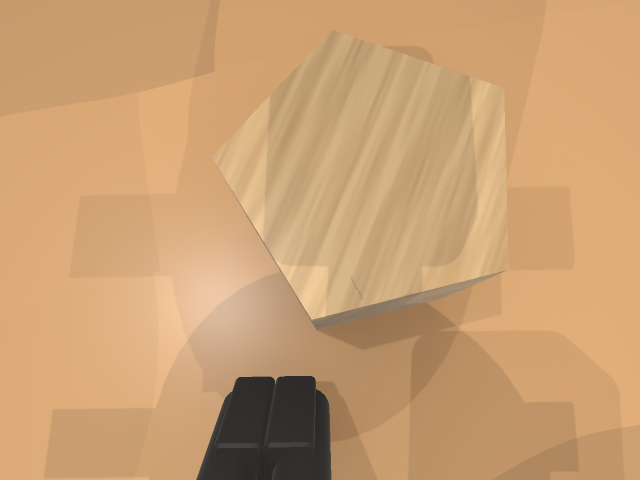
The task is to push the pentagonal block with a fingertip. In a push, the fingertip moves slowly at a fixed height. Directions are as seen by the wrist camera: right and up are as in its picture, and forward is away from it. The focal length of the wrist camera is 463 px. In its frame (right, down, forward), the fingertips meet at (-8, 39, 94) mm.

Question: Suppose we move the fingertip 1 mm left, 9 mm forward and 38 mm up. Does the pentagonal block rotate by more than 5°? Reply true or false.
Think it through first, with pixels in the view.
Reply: The push goes from (278, 431) to (278, 242).
In the view, it goes mostly up.
The center of mass is at (364, 202). Projected to the push's height, it's at (360, 215).
The push's line passes left of the center of mass.
Pushing up, left of the center of mass, turns it clockwise.
Answer: true

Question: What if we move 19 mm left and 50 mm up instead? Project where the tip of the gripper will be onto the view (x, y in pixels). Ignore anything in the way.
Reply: (185, 183)
